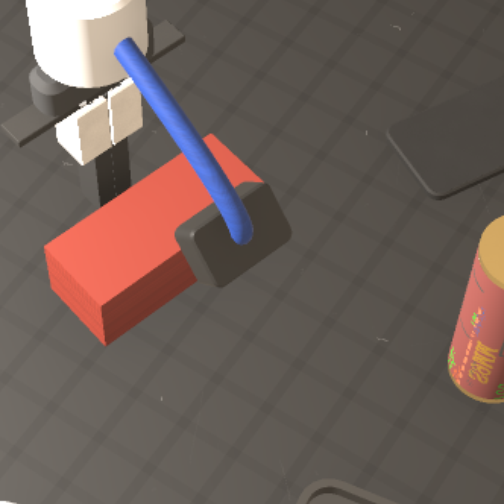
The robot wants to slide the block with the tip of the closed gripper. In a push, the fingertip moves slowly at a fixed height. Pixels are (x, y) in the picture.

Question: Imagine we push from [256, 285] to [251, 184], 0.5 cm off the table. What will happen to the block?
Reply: It slides, and turns counterclockwise by about 25° (seen from above).

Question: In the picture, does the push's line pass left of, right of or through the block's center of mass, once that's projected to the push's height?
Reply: Right of it

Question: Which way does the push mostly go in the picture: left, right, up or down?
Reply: up
